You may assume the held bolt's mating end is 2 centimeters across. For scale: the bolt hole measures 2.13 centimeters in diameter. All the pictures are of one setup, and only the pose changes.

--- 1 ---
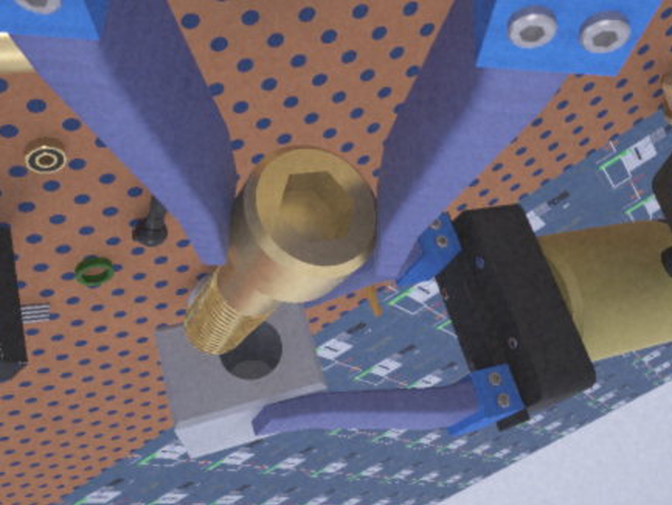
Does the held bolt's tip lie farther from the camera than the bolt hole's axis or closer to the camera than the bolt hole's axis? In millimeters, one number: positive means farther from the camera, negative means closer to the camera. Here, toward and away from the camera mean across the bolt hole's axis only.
+6.8
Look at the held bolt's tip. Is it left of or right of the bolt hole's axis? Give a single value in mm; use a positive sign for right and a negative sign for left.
-11.2
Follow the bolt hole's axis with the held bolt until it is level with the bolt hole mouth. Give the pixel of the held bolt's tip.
(214, 333)

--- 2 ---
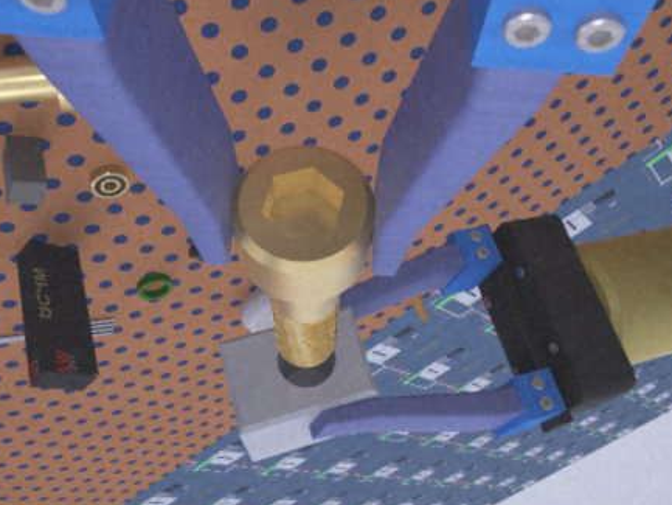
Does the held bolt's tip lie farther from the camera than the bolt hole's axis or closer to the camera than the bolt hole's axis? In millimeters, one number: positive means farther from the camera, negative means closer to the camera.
0.0
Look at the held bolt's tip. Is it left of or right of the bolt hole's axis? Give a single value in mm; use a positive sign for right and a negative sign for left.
0.0
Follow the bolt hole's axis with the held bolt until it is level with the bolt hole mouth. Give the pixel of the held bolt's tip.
(306, 358)

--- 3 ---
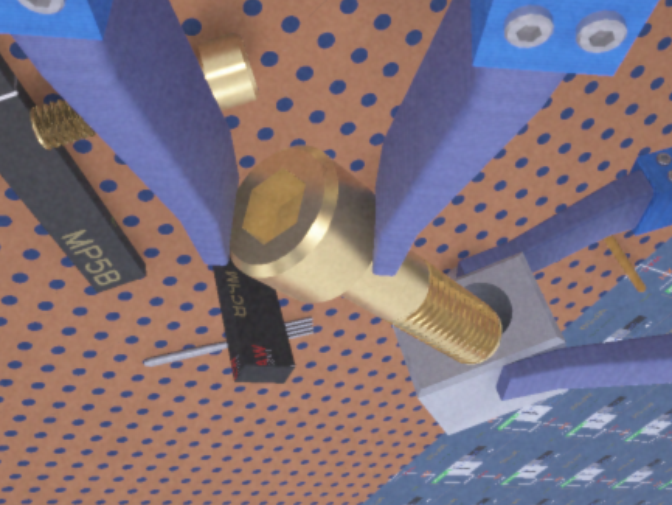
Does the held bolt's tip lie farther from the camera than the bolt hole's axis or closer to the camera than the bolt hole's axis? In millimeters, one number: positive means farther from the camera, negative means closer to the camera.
-11.4
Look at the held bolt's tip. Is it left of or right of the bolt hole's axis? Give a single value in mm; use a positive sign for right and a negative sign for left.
-4.2
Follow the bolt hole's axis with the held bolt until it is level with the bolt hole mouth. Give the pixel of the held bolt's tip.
(479, 347)

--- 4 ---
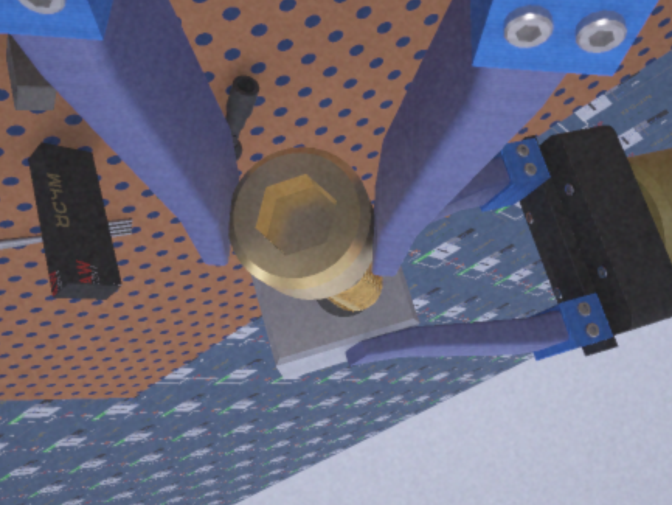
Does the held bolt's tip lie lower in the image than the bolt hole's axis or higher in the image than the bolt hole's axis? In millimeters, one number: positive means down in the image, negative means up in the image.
-0.7
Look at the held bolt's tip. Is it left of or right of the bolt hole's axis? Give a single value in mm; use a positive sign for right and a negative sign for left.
+3.6
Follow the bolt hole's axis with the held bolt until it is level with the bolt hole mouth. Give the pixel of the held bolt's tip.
(354, 284)

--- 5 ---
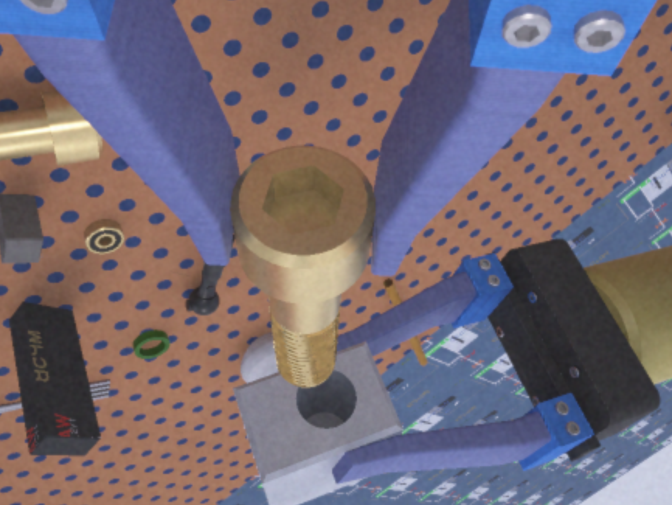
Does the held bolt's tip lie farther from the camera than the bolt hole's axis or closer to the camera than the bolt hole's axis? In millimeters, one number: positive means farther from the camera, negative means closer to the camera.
+6.1
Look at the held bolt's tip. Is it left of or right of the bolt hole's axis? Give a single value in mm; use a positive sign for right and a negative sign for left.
-7.2
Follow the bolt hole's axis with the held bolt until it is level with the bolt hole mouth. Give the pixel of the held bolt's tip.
(306, 381)
